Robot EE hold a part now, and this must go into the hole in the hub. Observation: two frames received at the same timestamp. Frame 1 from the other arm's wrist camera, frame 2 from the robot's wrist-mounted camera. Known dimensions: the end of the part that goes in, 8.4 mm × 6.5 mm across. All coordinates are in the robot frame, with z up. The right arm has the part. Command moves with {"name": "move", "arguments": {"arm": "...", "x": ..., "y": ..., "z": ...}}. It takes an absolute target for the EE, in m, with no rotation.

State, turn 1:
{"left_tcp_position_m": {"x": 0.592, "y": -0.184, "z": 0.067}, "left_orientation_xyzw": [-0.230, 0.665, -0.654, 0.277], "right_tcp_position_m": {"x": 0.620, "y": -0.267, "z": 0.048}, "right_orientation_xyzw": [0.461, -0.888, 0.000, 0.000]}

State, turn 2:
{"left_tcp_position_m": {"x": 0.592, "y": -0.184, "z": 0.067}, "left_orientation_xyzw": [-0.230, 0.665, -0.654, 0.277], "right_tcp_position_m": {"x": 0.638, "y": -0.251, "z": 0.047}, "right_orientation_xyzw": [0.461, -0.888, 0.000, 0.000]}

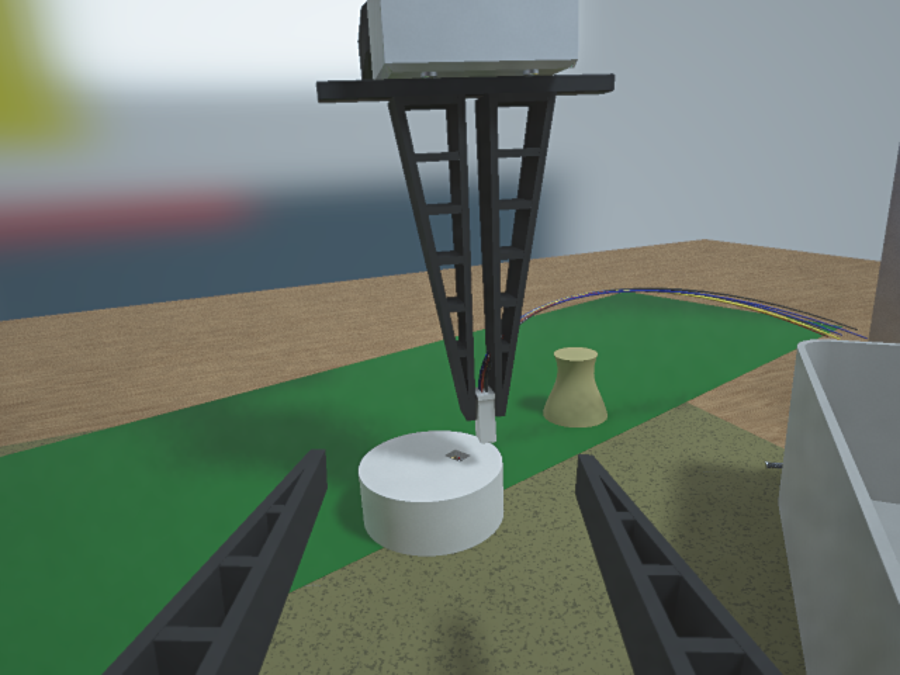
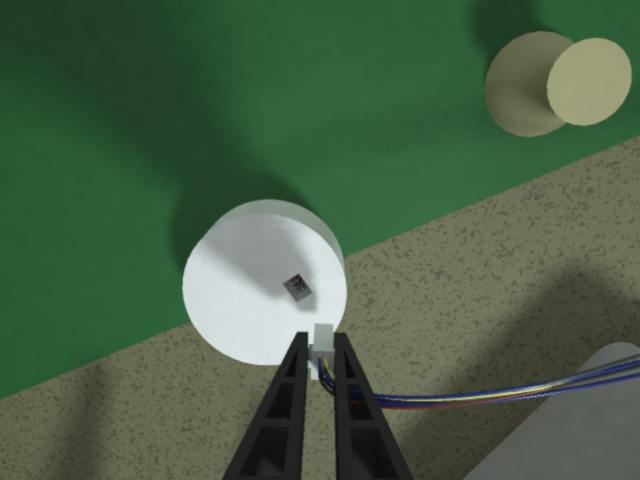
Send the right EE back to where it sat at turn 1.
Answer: {"name": "move", "arguments": {"arm": "right", "x": 0.620, "y": -0.267, "z": 0.048}}
